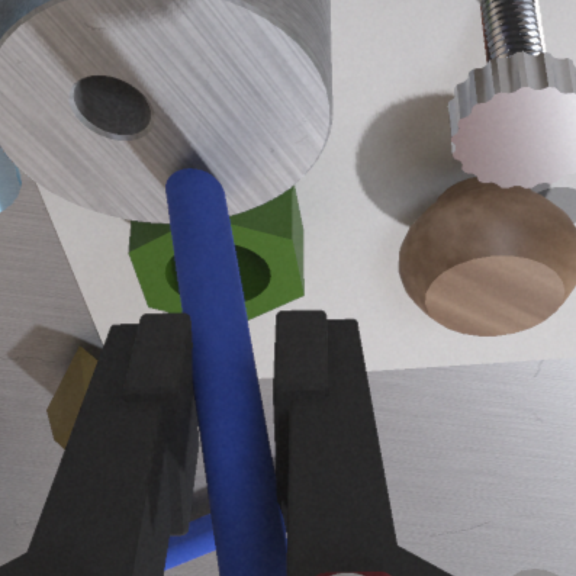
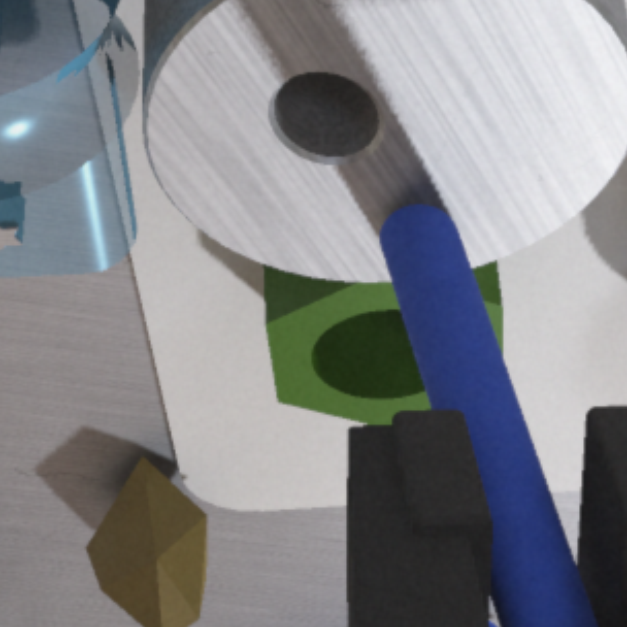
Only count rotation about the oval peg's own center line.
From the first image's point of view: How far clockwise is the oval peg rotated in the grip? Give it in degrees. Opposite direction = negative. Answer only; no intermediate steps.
-25
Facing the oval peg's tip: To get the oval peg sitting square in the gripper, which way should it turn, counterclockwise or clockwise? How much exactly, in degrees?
25° counterclockwise
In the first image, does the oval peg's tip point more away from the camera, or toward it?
away
